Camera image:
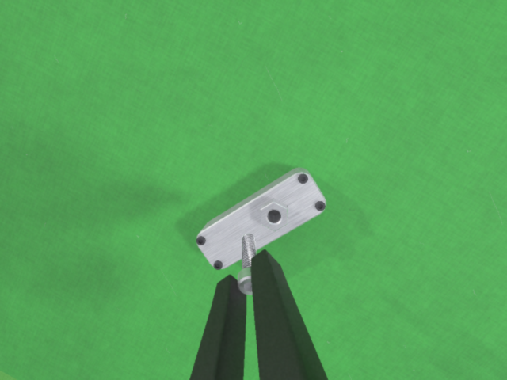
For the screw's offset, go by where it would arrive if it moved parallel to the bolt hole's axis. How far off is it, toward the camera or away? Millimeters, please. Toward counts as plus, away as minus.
-7.0 mm
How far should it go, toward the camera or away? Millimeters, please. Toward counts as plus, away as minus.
+7.0 mm
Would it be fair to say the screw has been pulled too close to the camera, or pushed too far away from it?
pushed
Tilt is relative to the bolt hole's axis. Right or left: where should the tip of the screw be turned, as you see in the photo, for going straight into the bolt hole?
right
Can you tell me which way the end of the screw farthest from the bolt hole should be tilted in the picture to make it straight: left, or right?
Left
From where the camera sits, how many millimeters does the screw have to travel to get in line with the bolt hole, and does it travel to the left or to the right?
12.6 mm, to the right
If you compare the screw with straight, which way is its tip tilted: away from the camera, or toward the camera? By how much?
Toward the camera, 16 degrees
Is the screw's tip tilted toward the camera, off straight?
Yes.
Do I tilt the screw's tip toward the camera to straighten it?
No.
